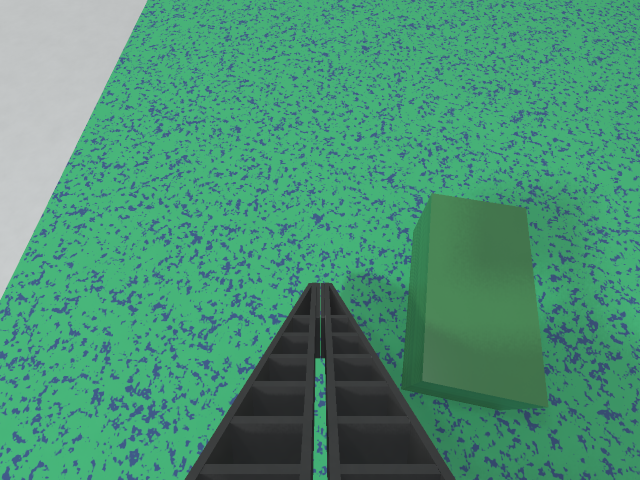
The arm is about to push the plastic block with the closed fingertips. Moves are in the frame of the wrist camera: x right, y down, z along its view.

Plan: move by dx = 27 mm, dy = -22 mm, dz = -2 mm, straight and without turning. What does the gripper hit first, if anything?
Nothing

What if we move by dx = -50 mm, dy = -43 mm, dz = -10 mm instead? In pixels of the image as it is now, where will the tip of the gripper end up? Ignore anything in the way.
(194, 197)

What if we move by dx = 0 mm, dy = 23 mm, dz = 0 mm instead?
(320, 355)

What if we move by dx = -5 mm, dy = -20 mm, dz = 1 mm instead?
(307, 254)

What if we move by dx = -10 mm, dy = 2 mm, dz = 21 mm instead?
(299, 296)

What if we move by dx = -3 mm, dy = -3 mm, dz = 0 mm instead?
(313, 292)
